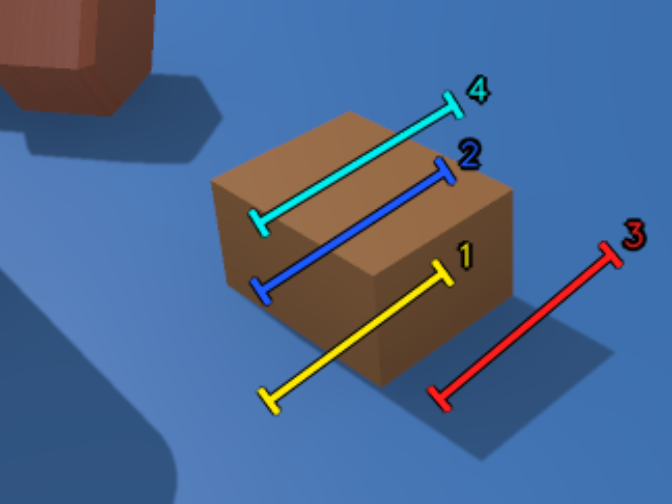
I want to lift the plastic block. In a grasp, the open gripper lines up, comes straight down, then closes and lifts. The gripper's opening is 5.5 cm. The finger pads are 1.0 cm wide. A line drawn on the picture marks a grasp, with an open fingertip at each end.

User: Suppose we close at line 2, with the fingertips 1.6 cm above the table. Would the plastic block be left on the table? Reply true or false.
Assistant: false
